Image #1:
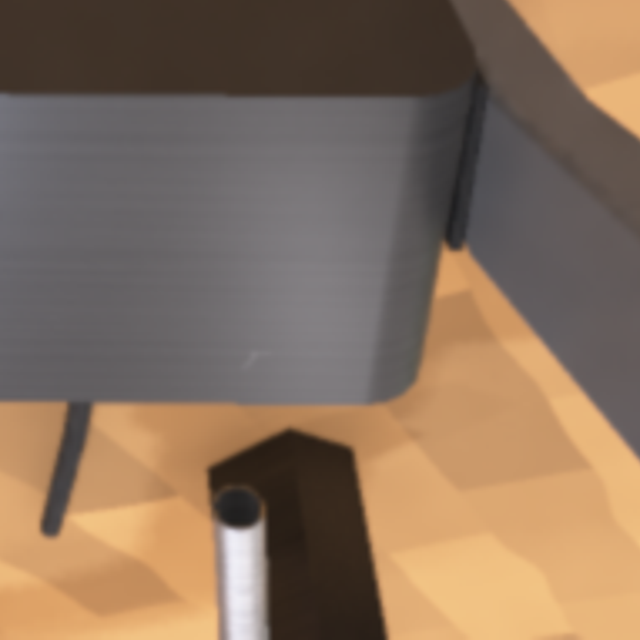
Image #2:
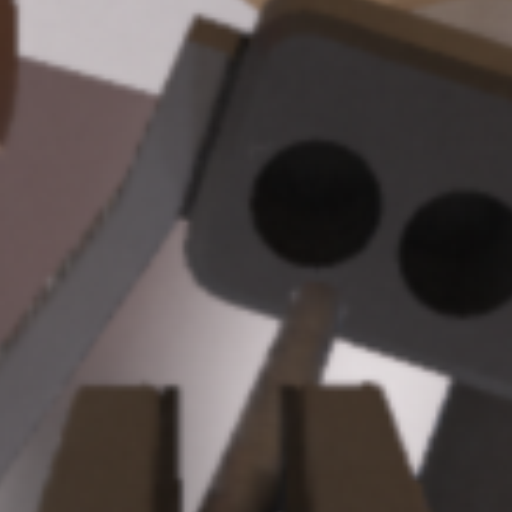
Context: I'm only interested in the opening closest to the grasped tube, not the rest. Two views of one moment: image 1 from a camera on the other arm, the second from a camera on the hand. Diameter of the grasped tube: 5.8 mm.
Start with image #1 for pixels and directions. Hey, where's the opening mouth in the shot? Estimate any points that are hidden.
[267, 299]
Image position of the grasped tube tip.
[237, 507]
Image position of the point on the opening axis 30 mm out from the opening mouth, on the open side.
[247, 491]
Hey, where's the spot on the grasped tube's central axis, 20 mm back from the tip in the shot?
[242, 622]
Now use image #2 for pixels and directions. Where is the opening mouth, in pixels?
[315, 204]
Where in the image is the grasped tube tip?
[317, 307]
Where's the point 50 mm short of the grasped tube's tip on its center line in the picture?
[254, 471]
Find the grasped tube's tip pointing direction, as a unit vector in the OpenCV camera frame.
[0.17, -0.23, 0.96]
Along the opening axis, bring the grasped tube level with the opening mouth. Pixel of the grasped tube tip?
[318, 246]
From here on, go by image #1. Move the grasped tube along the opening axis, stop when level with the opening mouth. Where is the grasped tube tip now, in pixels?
[255, 334]
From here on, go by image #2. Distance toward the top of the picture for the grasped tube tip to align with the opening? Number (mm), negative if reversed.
5.1
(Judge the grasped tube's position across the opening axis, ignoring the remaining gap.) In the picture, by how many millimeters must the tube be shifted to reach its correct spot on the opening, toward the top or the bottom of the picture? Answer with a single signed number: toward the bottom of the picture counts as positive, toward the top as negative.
-5.1 mm
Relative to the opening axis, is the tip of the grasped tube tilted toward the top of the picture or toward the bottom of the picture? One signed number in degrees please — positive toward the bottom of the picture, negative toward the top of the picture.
1
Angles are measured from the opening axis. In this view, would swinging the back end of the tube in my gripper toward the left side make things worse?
Yes
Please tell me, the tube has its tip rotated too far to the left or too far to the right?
Too far to the right.
